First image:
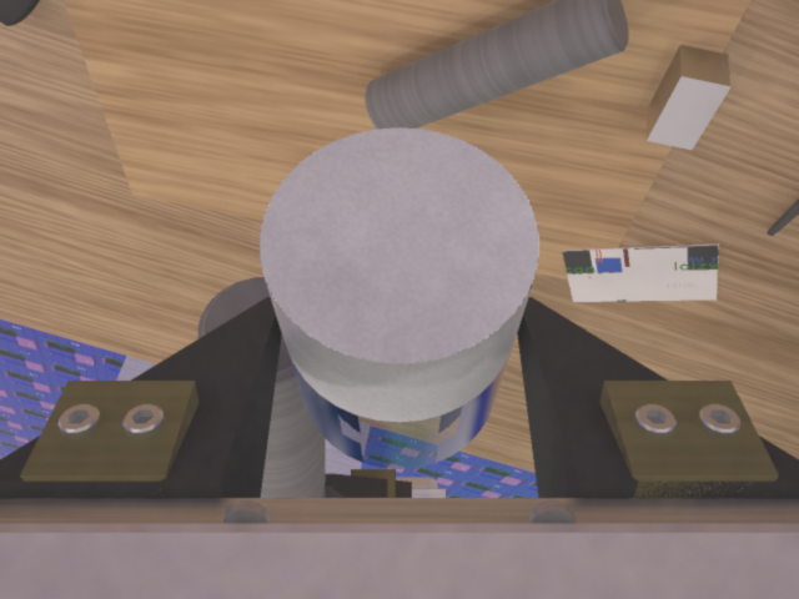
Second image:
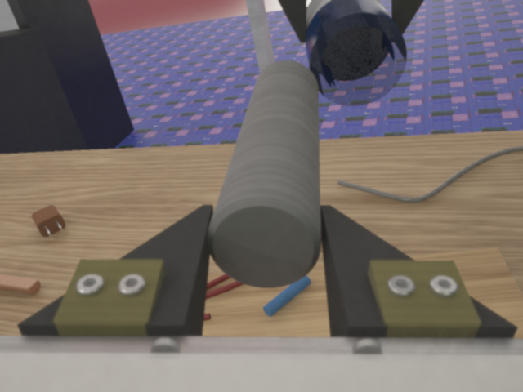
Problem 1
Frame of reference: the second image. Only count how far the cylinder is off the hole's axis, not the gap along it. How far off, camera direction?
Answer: 3.5 mm too far from the camera.

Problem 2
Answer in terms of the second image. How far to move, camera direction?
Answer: 3.5 mm toward the camera.

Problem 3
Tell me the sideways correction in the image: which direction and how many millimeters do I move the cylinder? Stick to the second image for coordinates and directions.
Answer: Right, 32.9 mm

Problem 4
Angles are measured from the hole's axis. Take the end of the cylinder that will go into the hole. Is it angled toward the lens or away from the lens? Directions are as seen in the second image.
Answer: Away from the lens

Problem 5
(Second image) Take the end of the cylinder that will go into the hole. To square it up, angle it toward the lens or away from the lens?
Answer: Toward the lens

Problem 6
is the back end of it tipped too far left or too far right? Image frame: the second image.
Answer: left
